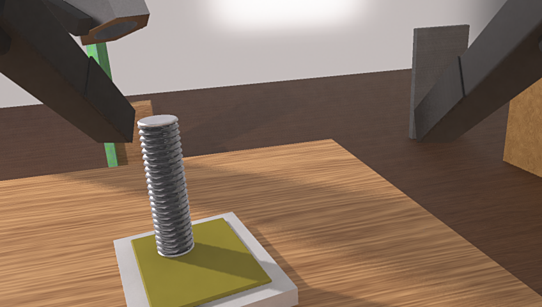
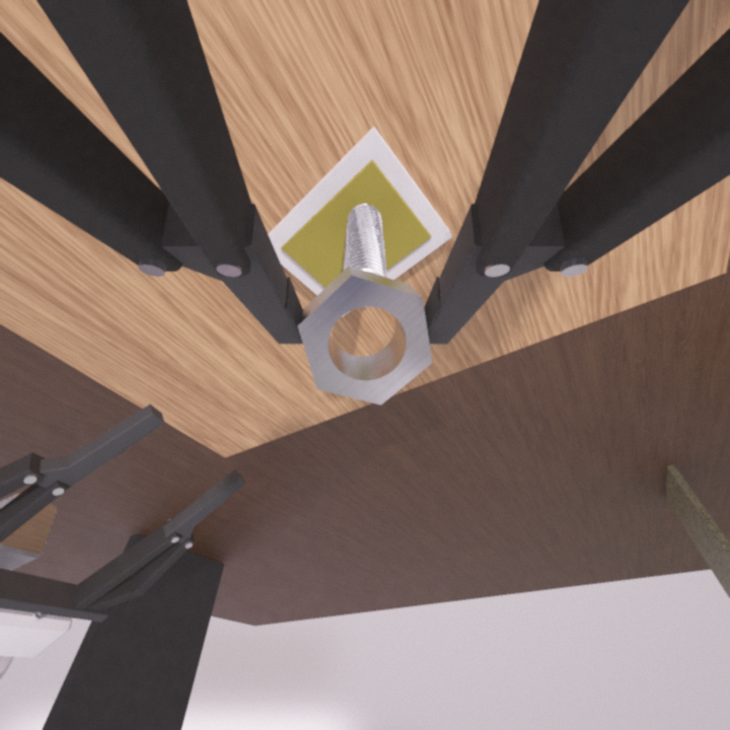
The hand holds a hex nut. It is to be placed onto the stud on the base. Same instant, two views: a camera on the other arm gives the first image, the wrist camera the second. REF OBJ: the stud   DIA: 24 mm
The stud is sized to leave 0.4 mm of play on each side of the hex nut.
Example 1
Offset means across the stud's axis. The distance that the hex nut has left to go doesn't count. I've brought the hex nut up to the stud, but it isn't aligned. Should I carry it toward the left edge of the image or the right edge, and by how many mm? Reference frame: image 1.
The right edge, 15.2 mm
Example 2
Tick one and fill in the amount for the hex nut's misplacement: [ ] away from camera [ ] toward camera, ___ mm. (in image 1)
Away from camera, 8.9 mm
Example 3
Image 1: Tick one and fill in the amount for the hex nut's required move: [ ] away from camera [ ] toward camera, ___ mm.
Toward camera, 8.9 mm
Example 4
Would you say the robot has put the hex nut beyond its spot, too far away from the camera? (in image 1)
Yes
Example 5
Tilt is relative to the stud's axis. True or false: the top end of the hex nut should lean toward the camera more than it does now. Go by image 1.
True
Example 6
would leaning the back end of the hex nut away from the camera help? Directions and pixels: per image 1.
no
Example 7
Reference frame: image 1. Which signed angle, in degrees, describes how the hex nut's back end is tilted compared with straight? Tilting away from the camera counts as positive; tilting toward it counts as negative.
+16°
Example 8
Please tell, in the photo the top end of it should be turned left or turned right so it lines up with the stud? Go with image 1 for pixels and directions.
right
